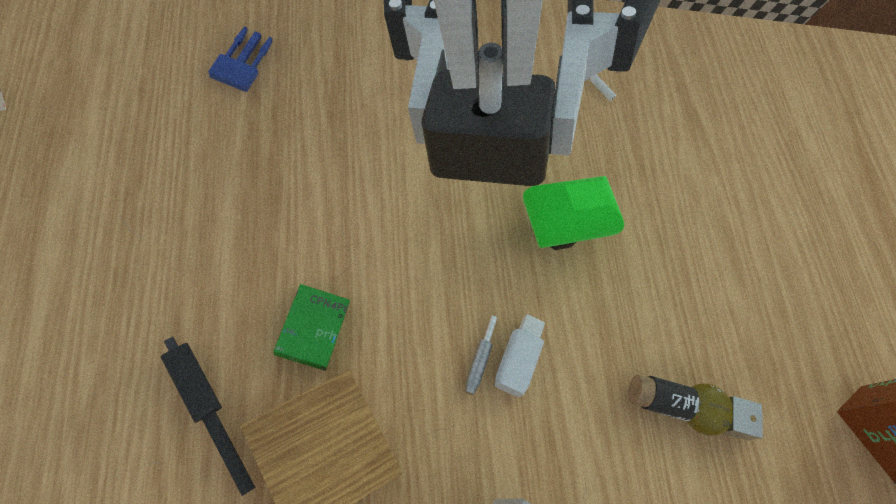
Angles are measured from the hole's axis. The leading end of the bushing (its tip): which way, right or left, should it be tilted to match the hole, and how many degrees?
Right, 2°
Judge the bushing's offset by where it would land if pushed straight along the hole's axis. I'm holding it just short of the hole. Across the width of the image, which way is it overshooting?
To the right.
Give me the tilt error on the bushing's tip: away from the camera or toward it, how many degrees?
Away from the camera, 11°
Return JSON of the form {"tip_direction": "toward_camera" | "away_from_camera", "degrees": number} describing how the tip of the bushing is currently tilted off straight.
{"tip_direction": "away_from_camera", "degrees": 11}
